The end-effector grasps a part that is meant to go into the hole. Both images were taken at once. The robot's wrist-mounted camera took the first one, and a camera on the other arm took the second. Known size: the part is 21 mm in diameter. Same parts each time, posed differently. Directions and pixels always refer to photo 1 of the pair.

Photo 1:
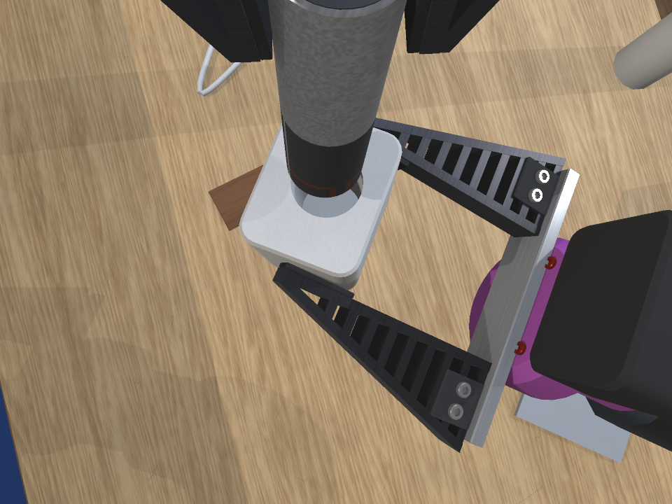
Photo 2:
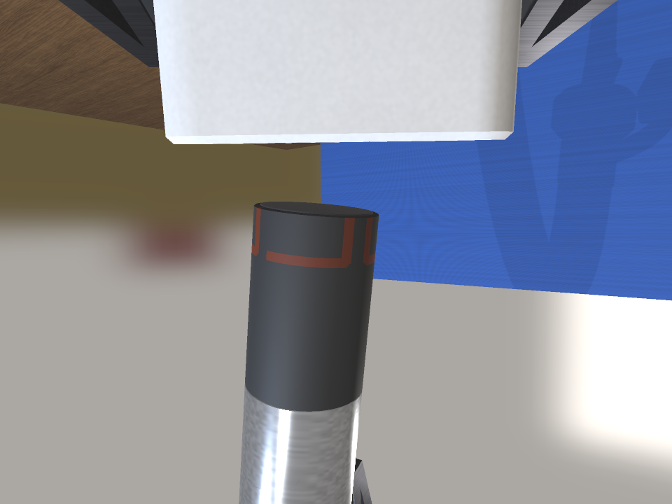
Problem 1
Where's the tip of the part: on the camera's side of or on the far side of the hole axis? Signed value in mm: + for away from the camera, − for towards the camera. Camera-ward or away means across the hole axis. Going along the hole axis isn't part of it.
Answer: 2

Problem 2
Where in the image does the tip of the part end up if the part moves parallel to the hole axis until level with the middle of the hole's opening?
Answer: (326, 174)

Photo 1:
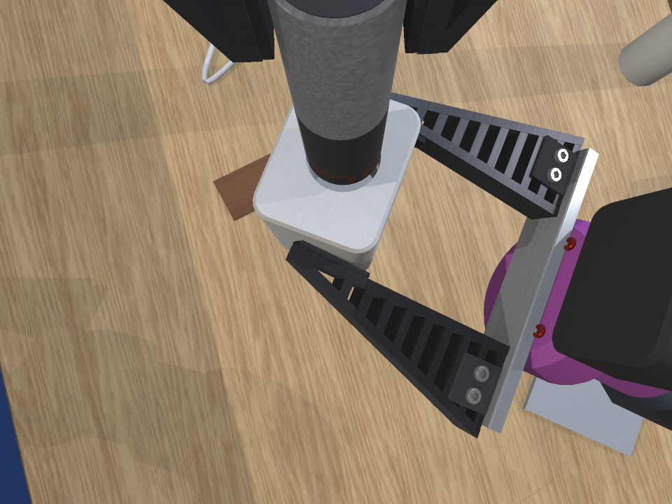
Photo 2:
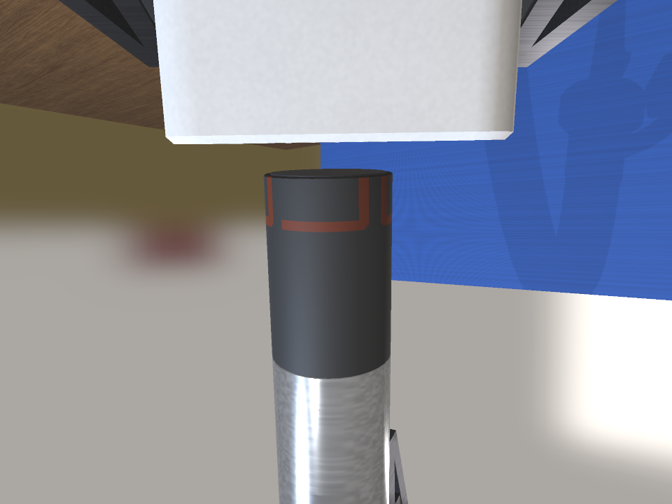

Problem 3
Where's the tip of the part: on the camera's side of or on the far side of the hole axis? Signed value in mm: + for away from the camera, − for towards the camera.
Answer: 0

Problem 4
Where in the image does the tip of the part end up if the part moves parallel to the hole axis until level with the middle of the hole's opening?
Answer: (343, 155)

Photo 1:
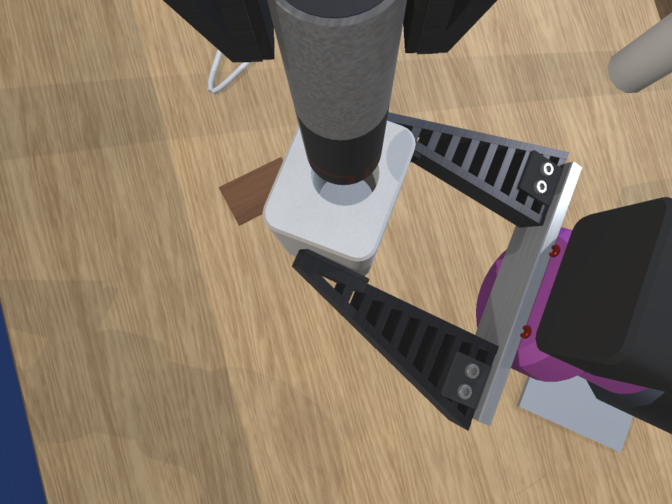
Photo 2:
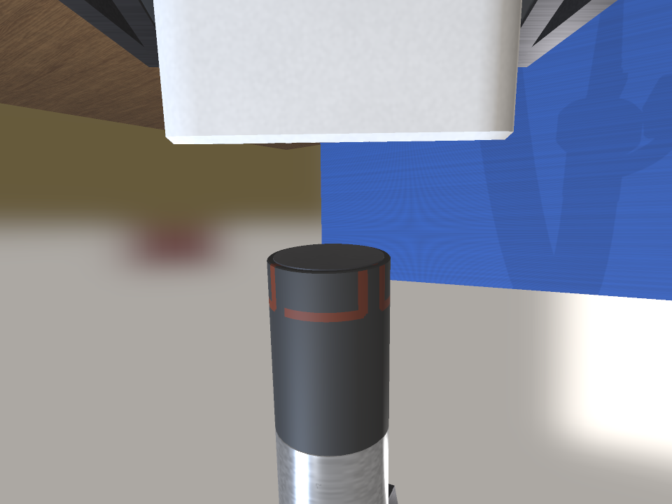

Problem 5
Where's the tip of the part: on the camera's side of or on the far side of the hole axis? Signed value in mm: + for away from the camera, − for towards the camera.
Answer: 0

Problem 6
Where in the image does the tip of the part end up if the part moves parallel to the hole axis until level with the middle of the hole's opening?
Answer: (344, 171)

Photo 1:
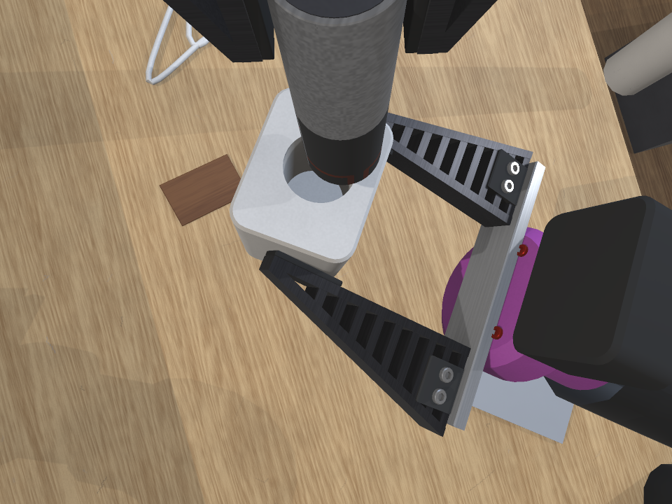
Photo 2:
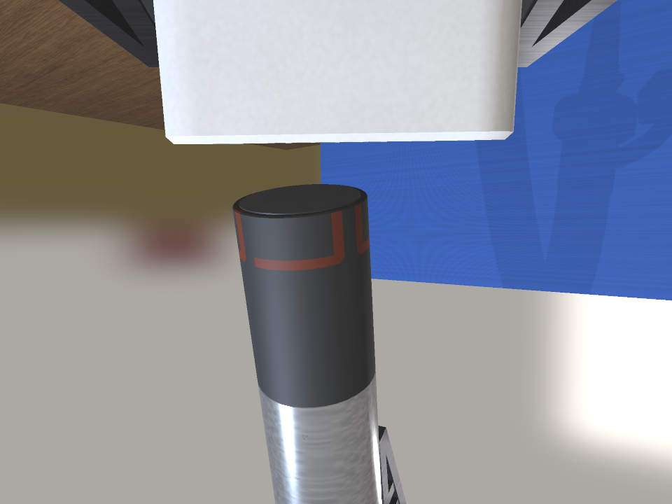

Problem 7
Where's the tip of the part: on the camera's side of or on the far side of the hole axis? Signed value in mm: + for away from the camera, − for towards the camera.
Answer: 4

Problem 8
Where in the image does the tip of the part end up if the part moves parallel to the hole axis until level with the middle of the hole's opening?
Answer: (339, 159)
